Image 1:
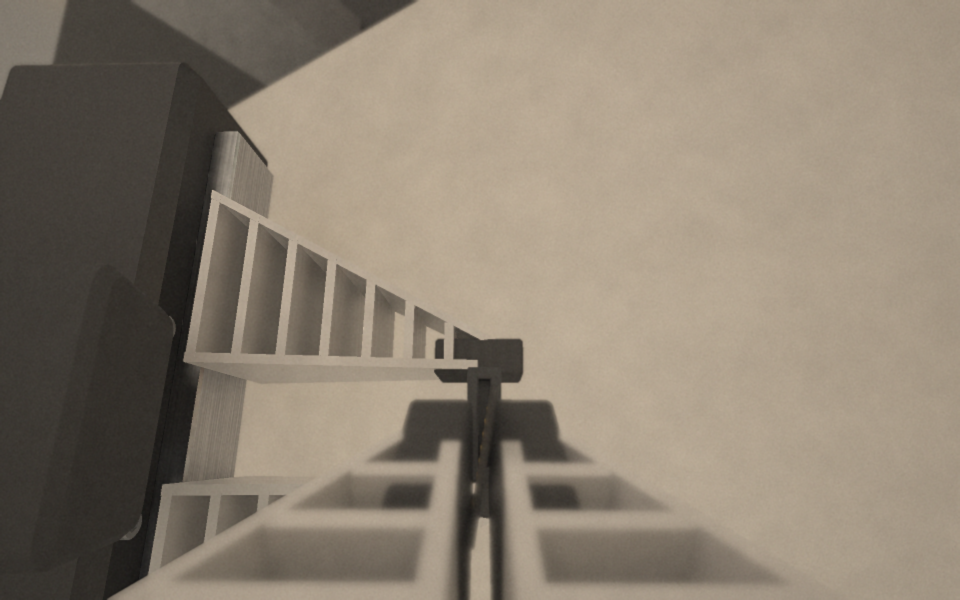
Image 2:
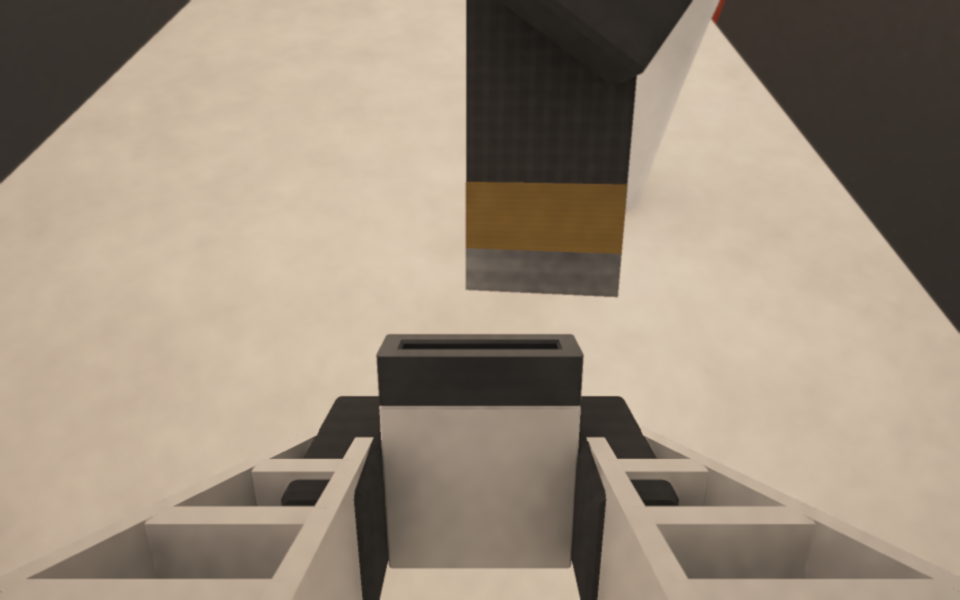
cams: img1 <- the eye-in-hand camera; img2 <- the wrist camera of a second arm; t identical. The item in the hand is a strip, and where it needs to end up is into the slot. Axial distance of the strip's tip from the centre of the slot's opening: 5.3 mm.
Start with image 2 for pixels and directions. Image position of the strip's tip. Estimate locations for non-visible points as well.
(540, 292)
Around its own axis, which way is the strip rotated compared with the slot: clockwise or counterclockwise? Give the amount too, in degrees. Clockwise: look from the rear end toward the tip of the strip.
9 deg clockwise
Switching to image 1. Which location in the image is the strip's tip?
(483, 456)
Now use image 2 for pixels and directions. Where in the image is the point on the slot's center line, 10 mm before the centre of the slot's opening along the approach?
(480, 241)
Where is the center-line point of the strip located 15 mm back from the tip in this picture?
(547, 122)
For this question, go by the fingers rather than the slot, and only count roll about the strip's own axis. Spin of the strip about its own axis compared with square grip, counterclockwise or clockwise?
clockwise
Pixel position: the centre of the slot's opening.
(480, 344)
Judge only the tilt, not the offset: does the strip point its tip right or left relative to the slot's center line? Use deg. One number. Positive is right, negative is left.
0
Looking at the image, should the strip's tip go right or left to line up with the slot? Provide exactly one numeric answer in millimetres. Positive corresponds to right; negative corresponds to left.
-5.7
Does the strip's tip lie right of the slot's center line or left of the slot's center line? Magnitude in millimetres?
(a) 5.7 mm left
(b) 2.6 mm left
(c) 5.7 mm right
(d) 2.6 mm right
c
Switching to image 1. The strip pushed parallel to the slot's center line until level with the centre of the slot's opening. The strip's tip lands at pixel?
(483, 456)
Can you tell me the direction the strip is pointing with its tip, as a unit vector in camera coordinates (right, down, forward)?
[0.01, 0.28, 0.96]
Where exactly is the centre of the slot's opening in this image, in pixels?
(484, 421)
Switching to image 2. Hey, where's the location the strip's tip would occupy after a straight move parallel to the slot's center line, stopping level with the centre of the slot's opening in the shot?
(538, 344)
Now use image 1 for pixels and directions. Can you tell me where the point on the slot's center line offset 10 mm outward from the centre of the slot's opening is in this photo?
(484, 418)
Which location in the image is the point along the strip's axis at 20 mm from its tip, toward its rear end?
(483, 459)
